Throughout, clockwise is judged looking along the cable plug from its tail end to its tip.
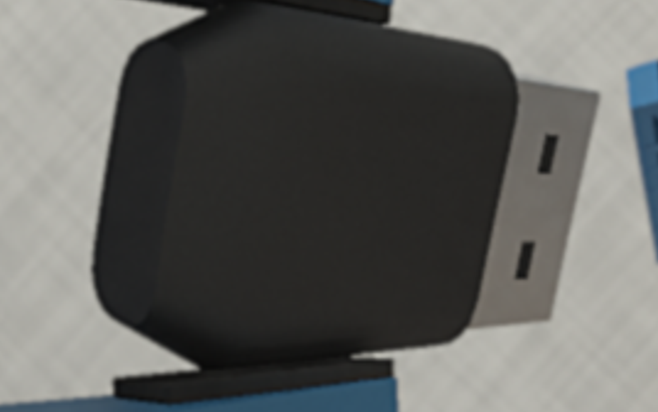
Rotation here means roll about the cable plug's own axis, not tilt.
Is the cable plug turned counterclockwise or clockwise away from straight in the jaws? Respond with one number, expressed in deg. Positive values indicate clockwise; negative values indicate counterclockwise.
17
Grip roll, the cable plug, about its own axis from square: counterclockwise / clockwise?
Clockwise
